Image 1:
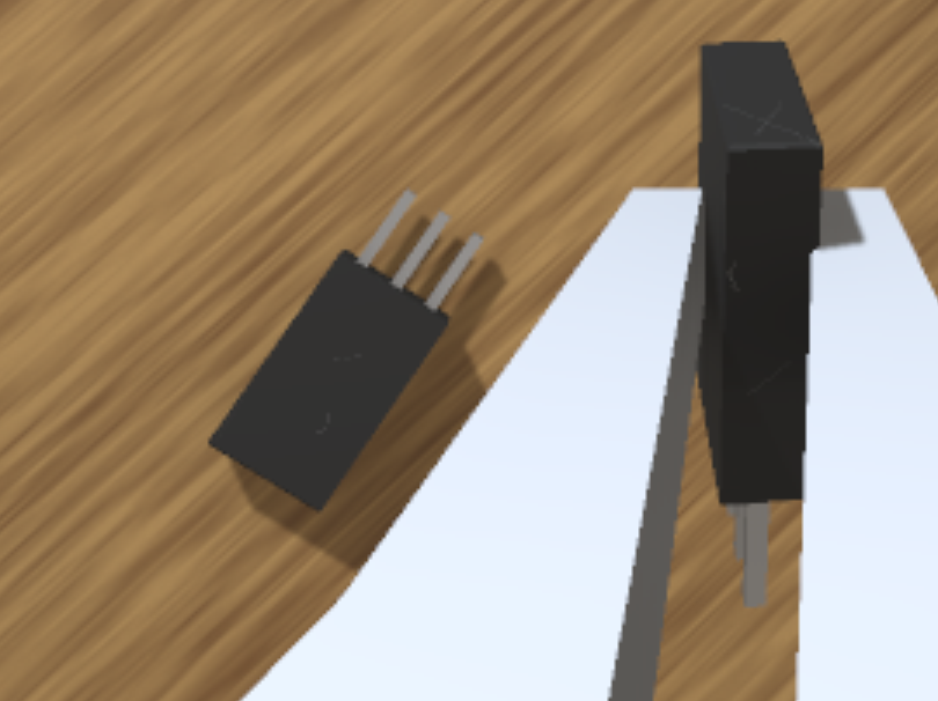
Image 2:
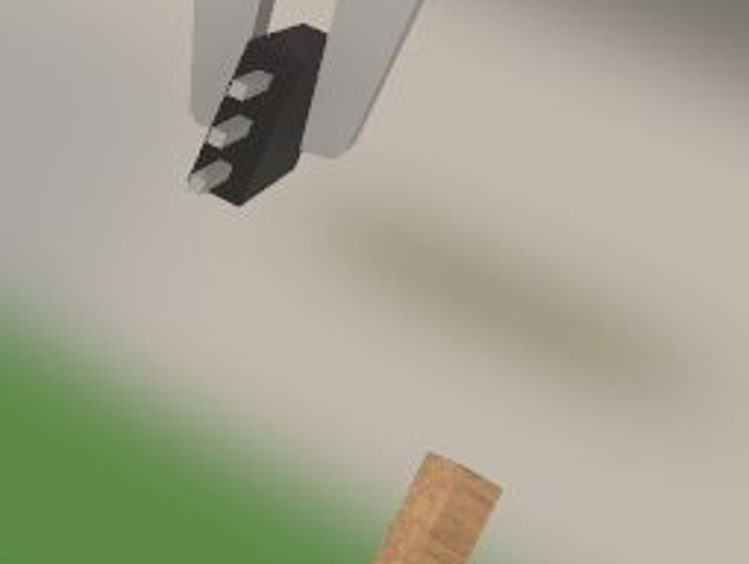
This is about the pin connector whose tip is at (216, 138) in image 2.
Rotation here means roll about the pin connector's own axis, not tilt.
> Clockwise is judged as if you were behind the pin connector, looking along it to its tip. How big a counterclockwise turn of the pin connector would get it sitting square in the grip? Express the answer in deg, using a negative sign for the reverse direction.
-10
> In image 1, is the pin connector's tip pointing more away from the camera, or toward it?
Away
